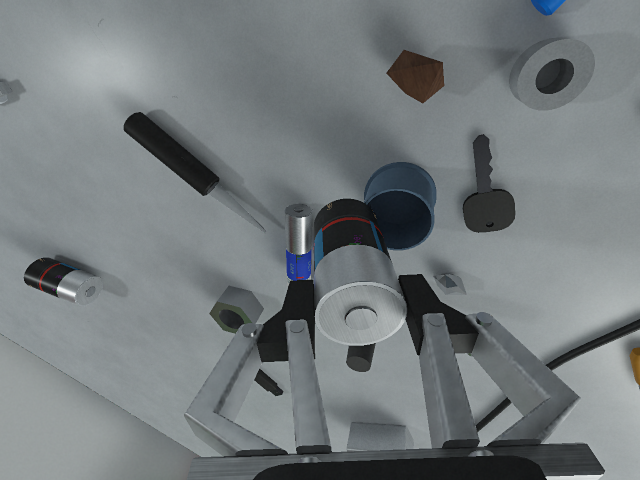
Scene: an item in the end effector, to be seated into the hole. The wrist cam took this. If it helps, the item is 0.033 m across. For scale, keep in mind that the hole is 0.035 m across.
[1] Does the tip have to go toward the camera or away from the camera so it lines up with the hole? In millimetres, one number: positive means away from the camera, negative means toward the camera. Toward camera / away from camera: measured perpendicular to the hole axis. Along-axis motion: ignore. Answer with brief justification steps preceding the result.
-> Tip at x=345, y=226, hole at x=395, y=221
Gap along the axis ≈ 8.6 mm
Pushed straight in, it lands at x=348, y=218
Its miss has a component of 8.5 px away from the camera
Scale that way ≈ 1.62 px/mm
Offset = 8.5 / 1.62 = 5.2 mm
Answer: -5.2
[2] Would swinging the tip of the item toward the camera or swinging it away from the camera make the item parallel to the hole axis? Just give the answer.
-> Toward
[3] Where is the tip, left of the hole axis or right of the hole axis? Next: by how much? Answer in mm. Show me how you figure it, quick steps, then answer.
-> Tip at x=345, y=226, hole at x=395, y=221
Gap along the axis ≈ 8.6 mm
Pushed straight in, it lands at x=348, y=218
Its miss has a component of 46.7 px left
Scale that way ≈ 1.9 px/mm
Offset = 46.7 / 1.9 = 24.6 mm
Answer: Left, 24.6 mm
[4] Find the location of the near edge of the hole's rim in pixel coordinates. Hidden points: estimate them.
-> x=405, y=191
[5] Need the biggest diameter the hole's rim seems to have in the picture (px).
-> 69 px
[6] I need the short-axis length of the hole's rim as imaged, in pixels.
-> 58 px
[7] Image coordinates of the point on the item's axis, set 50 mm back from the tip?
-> x=356, y=294
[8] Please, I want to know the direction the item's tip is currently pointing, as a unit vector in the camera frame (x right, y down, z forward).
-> [-0.01, -0.55, 0.83]
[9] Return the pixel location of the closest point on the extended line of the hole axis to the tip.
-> x=394, y=230
